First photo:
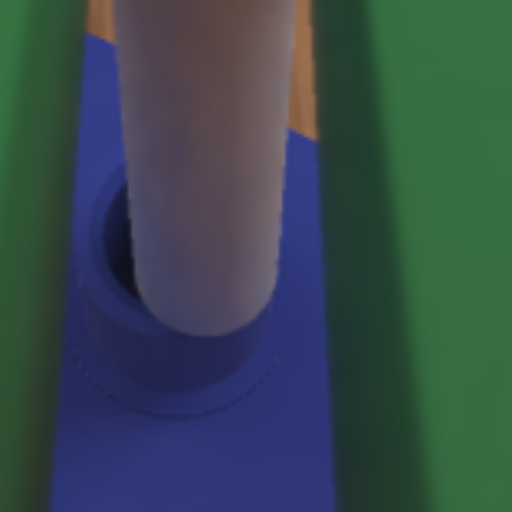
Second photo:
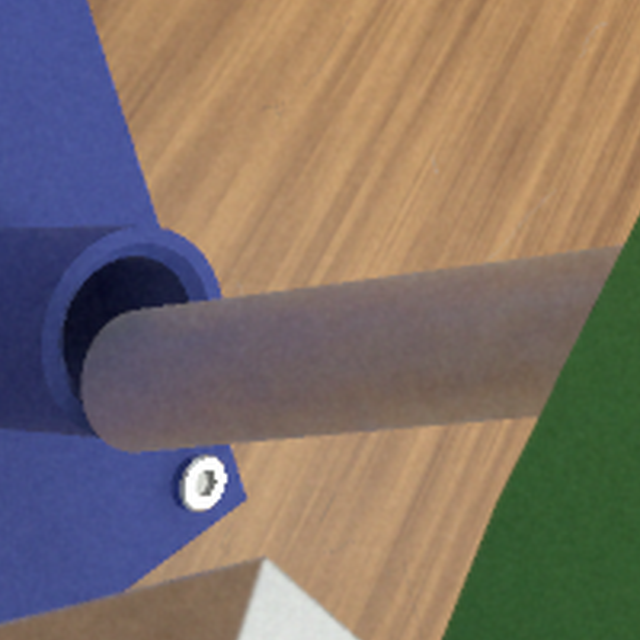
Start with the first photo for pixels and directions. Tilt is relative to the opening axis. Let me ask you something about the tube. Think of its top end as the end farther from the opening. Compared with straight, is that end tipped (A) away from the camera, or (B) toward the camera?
A
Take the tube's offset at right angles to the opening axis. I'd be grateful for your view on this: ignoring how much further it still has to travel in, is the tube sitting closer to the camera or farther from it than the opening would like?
closer
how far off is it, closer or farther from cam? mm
closer, 3.2 mm
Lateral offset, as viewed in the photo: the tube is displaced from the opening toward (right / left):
Right
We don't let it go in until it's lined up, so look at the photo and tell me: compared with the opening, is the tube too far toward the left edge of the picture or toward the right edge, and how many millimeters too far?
Toward the right edge, 2.4 mm
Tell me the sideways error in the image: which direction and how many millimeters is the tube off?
Right, 2.4 mm
